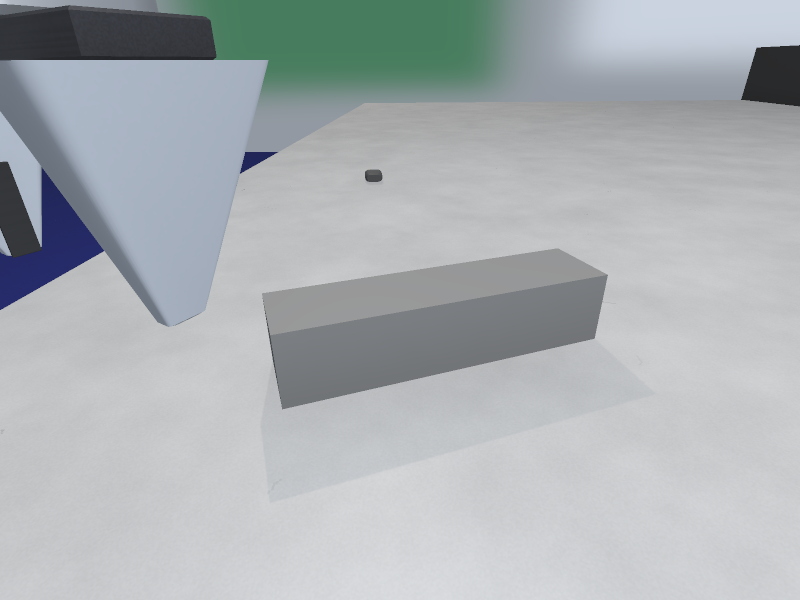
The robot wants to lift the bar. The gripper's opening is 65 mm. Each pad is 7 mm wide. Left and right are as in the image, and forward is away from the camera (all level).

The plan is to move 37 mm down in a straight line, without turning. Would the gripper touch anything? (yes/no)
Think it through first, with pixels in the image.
Path of the gripper's tip: (90, 280) to (132, 402)
Height above the table: 62 mm to 26 mm
Nothing is in the way.
Answer: no
